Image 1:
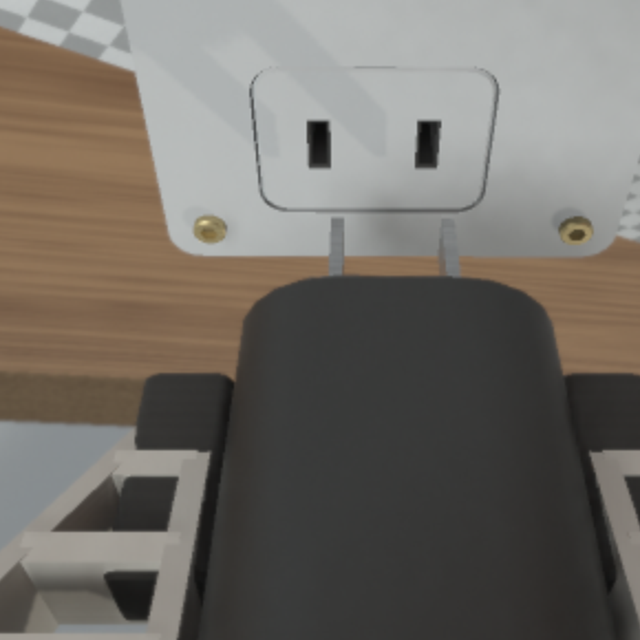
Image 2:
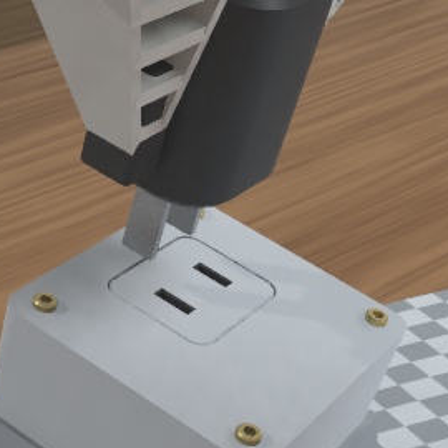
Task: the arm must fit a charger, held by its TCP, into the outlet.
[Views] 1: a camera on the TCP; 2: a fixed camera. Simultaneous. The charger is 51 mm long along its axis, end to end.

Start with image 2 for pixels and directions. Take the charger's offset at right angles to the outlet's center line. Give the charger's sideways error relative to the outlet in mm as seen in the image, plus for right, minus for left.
-9 mm

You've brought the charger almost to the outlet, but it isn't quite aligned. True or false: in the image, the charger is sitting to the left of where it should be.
True

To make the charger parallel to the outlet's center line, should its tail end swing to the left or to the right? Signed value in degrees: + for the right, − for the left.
-0.3

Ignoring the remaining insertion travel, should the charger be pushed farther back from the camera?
No.

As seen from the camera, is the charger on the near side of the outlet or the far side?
far
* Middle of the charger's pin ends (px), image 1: (391, 234)
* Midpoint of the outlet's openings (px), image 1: (373, 145)
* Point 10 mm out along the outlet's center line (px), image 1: (374, 205)
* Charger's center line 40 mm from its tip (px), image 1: (401, 592)
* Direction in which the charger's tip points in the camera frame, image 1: [0.02, -0.66, 0.75]
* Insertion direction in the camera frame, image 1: [0.00, -0.66, 0.75]
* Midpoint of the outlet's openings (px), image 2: (194, 287)
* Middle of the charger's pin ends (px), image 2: (158, 239)
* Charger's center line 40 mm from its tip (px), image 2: (220, 26)
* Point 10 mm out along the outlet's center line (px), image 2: (208, 241)
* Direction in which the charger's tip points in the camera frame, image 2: [-0.22, 0.74, 0.64]
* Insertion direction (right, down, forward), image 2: [-0.22, 0.73, 0.65]
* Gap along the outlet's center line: 6 mm
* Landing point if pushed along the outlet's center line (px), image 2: (149, 269)
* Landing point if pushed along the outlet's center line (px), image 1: (390, 196)

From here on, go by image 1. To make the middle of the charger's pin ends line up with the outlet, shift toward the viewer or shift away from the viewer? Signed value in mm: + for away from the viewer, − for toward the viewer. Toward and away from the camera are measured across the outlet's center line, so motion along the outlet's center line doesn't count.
-8
